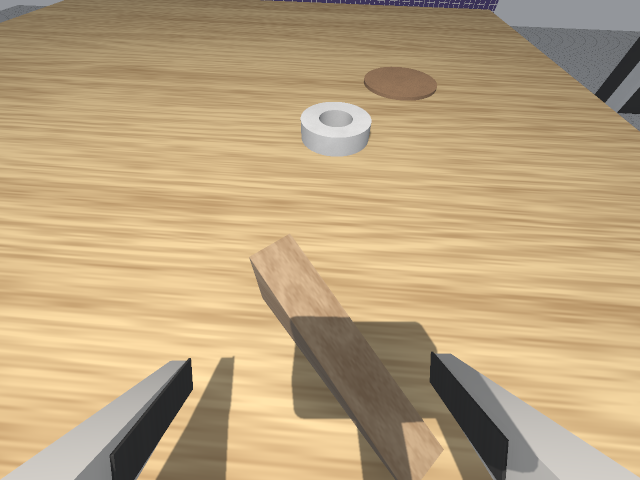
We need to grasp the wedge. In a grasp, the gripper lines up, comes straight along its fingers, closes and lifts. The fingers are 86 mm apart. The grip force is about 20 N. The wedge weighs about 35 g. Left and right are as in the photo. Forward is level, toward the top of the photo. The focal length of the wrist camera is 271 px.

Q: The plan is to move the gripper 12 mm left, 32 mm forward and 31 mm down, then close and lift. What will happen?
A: It's held firmly, and lifts cleanly.
